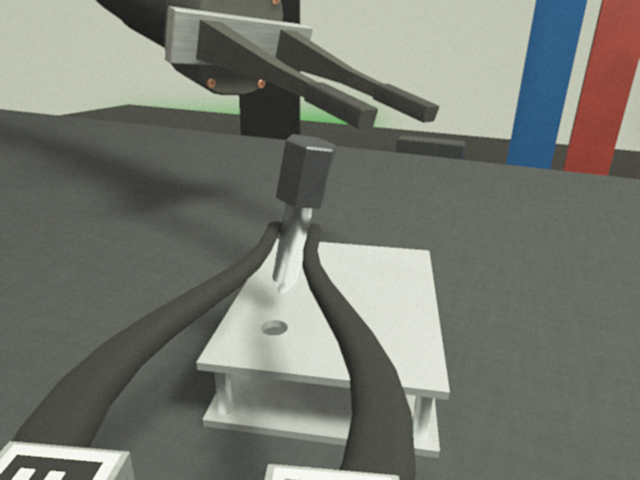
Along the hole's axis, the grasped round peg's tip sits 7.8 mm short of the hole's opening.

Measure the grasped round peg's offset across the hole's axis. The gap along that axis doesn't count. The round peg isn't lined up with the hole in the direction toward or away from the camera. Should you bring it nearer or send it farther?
Nearer

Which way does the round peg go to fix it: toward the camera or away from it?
Toward the camera, 9.7 mm.

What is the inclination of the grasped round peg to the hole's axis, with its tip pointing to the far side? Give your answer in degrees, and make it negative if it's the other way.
1.5

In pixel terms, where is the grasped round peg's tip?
(281, 291)

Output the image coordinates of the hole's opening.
(274, 327)

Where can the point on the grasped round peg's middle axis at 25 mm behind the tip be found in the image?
(295, 223)

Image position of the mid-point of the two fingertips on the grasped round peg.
(295, 226)

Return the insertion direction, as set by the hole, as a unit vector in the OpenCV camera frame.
[-0.02, 0.92, 0.40]

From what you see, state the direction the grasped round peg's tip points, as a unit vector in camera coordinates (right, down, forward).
[-0.20, 0.89, 0.40]

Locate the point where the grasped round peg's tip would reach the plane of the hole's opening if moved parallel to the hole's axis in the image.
(282, 311)
